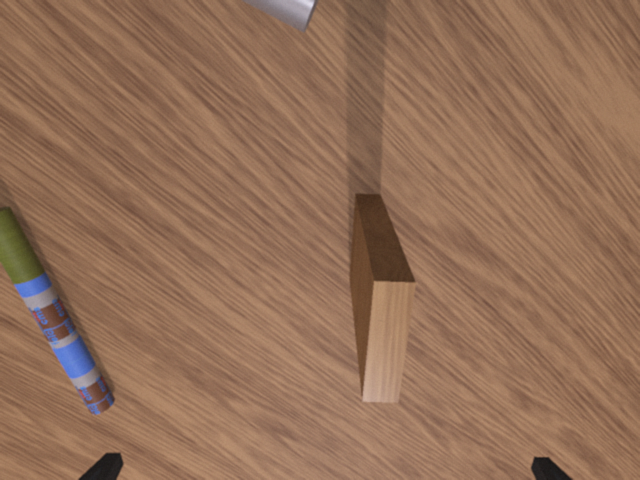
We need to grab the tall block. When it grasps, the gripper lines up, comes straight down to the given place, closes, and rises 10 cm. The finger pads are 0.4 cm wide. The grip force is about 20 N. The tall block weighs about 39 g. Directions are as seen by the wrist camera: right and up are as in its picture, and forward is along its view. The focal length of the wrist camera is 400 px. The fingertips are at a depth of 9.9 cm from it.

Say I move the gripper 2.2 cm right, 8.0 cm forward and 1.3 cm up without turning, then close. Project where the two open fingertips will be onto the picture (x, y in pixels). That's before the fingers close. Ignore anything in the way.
(258, 332) and (485, 333)

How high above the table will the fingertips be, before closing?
5.9 cm

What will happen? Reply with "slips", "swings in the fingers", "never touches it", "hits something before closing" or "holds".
holds
